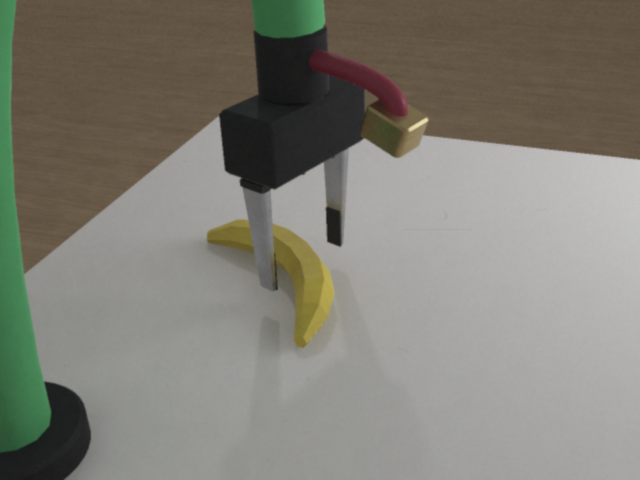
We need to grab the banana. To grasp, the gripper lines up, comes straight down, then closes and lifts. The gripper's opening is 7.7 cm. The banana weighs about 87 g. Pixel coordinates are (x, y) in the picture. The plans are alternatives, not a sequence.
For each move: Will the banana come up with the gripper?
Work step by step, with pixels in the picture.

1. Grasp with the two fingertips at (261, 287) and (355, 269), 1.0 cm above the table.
Way in: clear.
The fingers overlap it by 1.7 cm from their tips.
Width at the pads: 3.1 cm
Once gripped, the pads press on it head-on.
Weight: about 87 g
Center of mass: (287, 263), 2.6 cm horizontally from the middle of where it's gripped
The pads can hold that.
Answer: Yes

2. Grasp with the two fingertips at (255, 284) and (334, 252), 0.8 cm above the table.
Way in: clear.
The fingers overlap it by 1.9 cm from their tips.
Width at the pads: 3.3 cm
Once gripped, the pads press on it about 5° from head-on.
Weight: about 87 g
Center of mass: (287, 263), 1.1 cm horizontally from the middle of where it's gripped
The pads can hold that.
Answer: Yes
